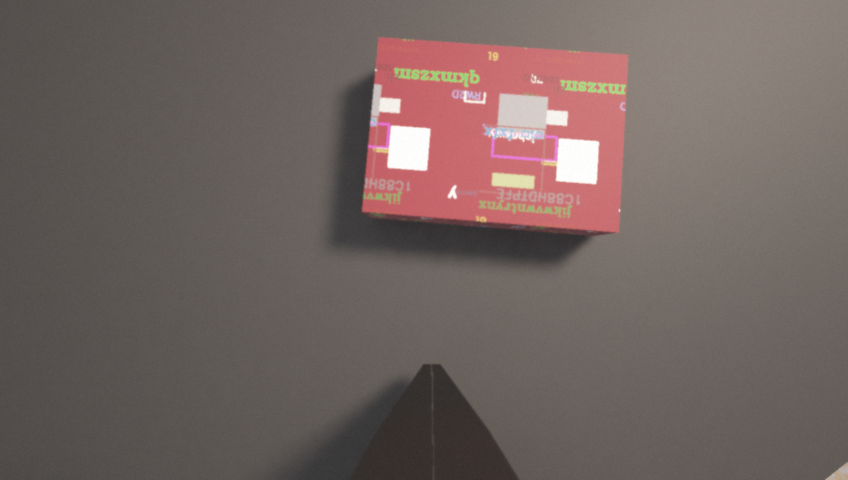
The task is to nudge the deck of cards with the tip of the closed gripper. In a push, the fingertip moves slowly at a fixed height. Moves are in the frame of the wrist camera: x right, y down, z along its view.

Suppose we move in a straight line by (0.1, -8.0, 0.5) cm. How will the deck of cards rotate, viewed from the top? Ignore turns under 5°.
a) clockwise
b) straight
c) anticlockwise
a
